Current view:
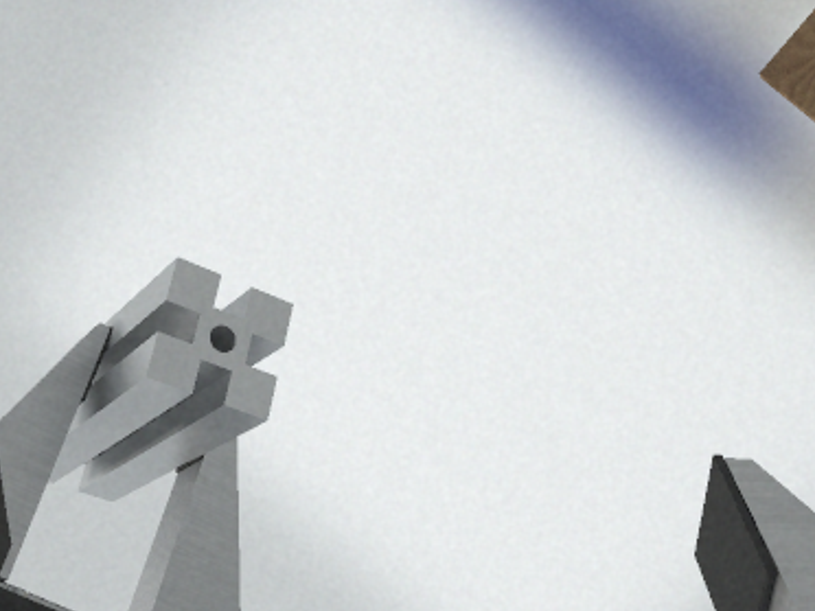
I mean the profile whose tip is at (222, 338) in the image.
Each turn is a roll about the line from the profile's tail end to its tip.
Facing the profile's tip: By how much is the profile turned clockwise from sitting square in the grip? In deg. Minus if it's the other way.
-7
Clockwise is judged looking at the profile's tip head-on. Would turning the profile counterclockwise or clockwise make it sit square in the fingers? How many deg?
Clockwise, 7°
